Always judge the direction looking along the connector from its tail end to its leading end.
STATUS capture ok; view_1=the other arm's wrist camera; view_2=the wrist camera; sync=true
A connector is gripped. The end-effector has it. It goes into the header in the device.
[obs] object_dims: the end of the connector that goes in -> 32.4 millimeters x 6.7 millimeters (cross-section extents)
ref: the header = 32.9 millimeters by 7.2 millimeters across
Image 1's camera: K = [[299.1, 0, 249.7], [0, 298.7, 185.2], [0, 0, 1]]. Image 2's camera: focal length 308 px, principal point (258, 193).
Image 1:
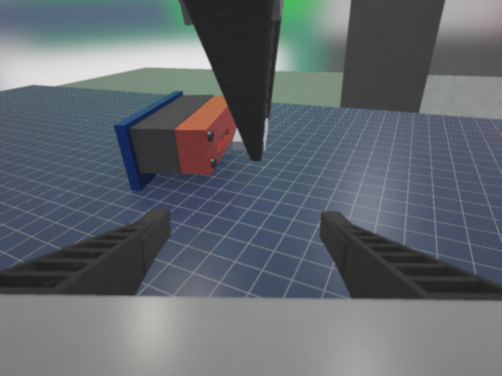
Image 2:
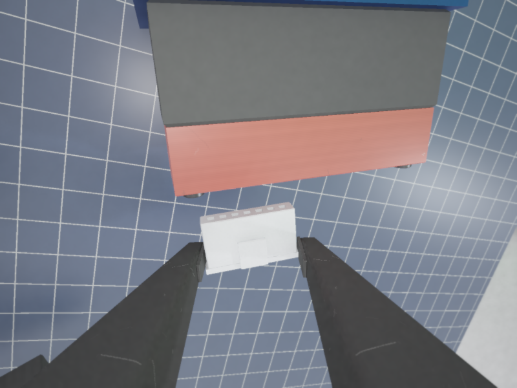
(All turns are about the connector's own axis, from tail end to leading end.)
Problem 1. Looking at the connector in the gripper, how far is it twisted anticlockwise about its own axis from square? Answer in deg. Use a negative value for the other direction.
-10

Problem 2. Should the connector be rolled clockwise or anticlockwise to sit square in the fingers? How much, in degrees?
10 degrees anticlockwise

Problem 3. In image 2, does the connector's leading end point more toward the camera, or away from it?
toward
